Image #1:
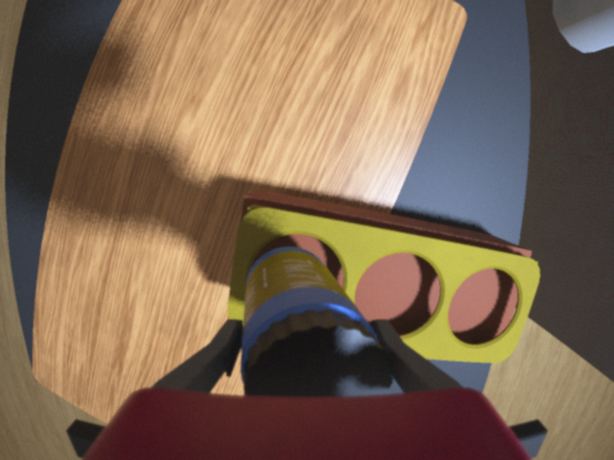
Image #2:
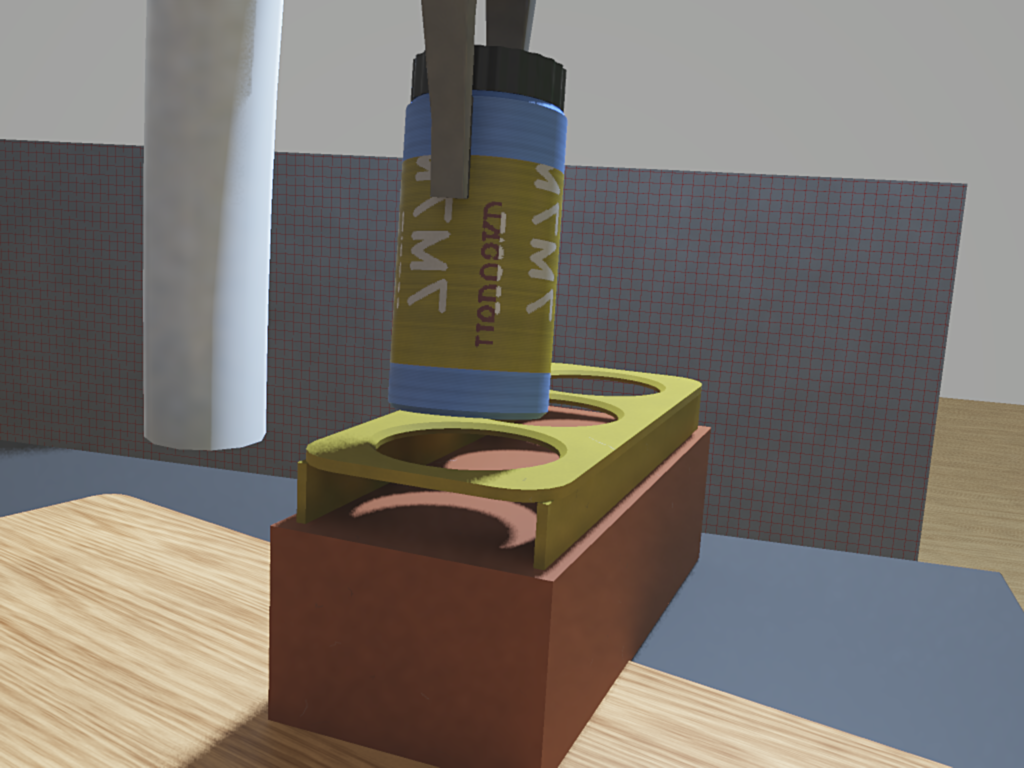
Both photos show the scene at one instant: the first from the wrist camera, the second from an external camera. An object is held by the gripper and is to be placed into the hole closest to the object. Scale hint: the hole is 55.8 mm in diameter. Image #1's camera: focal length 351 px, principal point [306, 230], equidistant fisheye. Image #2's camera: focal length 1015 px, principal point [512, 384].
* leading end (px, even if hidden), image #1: [288, 287]
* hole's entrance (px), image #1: [296, 280]
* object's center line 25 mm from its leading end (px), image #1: [293, 303]
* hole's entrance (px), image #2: [468, 443]
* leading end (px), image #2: [467, 412]
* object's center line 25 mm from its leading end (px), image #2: [473, 327]
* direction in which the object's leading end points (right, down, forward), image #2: [-0.07, 1.00, 0.04]
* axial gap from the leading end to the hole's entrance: 10 mm
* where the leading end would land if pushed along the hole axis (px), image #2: [466, 446]
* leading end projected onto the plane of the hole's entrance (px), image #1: [289, 281]
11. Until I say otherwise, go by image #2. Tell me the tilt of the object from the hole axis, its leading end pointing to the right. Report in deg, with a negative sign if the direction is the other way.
-1
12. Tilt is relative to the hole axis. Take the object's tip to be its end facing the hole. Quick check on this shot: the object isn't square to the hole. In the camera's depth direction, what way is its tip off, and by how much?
Toward the camera, 8°
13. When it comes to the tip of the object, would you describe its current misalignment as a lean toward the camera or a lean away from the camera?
Toward
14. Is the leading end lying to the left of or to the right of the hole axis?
left
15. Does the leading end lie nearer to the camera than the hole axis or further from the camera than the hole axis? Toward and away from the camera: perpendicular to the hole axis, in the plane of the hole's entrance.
nearer
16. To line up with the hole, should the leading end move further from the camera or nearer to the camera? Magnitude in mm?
4 mm further
